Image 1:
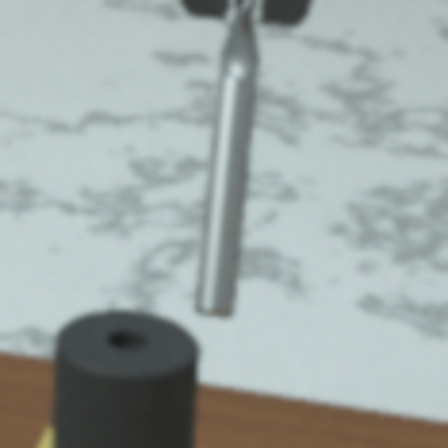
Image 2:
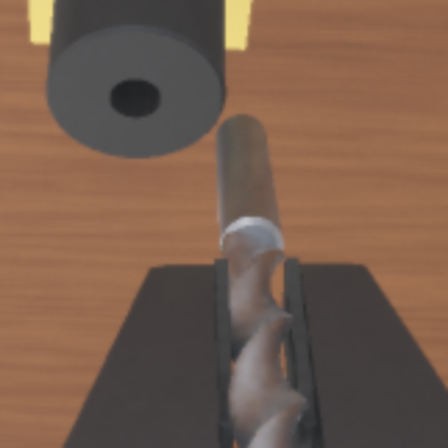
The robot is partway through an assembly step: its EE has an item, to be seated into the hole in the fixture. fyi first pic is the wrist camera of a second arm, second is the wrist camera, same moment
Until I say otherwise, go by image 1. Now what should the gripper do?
Tilt the item's tail end 3° left and 29° toward the camera, pivoting on its leading end. Shift the item 0.94 cm left and 0.13 cm away from the camera. Then guide it straight in.
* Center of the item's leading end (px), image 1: [213, 316]
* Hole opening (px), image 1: [127, 340]
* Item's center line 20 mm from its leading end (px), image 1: [231, 137]
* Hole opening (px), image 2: [135, 98]
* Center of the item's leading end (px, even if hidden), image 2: [240, 137]
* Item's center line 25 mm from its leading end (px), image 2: [251, 238]
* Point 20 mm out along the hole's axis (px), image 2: [128, 271]
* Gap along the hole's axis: 0.45 cm
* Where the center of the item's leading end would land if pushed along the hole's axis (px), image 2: [240, 101]
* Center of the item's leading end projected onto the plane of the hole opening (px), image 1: [211, 352]

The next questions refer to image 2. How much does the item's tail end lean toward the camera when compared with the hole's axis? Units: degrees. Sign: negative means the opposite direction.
+29

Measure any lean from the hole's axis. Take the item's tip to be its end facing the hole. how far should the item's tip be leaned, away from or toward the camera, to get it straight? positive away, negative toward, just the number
-29°

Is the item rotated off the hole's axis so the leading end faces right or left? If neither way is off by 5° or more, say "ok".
ok
